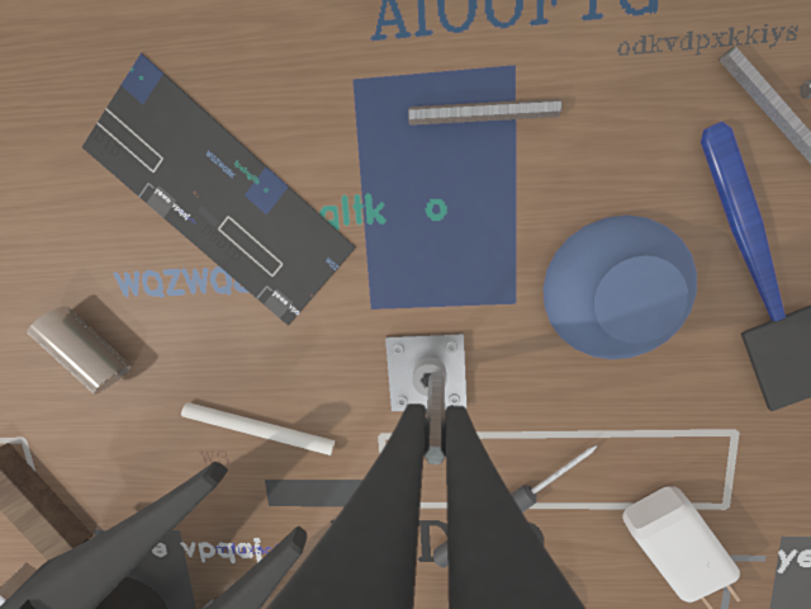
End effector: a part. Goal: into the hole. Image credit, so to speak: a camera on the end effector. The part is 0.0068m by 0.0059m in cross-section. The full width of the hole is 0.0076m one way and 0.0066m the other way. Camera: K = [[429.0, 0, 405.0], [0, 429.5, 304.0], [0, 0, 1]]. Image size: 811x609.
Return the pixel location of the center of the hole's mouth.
(429,380)

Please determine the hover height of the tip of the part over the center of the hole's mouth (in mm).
1 mm

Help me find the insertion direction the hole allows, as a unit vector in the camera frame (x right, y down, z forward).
[0.08, -0.23, 0.97]

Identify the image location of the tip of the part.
(436,377)

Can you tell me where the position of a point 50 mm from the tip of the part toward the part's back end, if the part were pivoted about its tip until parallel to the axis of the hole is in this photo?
(435,438)

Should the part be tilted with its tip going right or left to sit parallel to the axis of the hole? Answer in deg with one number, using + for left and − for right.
0

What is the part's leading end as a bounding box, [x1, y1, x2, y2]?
[430, 372, 443, 383]

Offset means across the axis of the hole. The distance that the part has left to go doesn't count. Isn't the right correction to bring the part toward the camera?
No

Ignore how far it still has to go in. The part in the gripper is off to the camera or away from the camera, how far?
To the camera, 2 mm.

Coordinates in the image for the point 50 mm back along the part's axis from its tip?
(435,438)

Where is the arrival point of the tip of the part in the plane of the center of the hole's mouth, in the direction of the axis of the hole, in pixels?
(436,376)

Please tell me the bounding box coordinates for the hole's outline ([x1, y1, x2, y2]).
[421, 373, 437, 387]

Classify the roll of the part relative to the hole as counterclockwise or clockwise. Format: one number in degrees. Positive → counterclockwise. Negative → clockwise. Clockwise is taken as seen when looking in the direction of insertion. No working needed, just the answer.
-4

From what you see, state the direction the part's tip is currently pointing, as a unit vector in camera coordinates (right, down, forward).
[0.08, -0.23, 0.97]

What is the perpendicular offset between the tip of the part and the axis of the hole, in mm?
4 mm
